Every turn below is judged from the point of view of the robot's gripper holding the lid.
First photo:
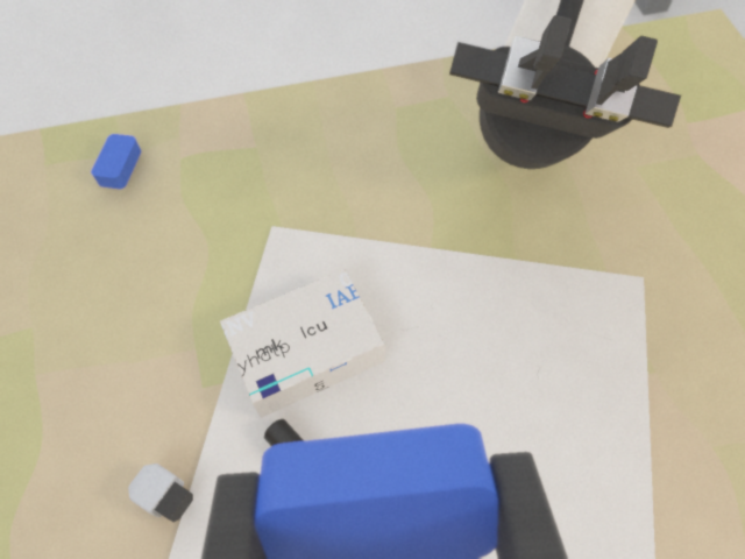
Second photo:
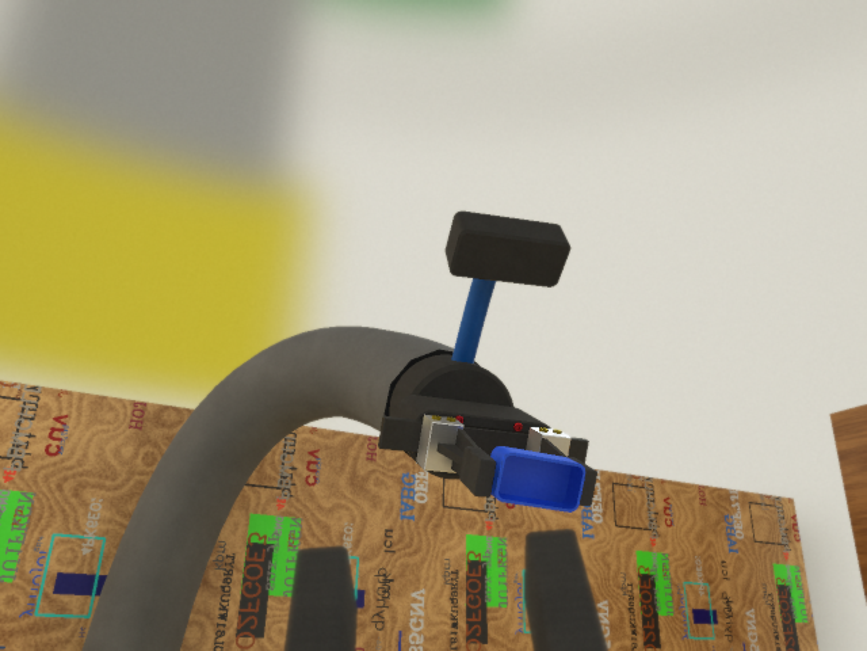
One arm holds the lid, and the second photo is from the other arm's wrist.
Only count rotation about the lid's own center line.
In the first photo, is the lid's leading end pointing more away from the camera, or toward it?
Away
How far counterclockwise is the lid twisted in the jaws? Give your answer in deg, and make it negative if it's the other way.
4
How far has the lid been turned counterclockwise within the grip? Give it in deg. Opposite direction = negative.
4
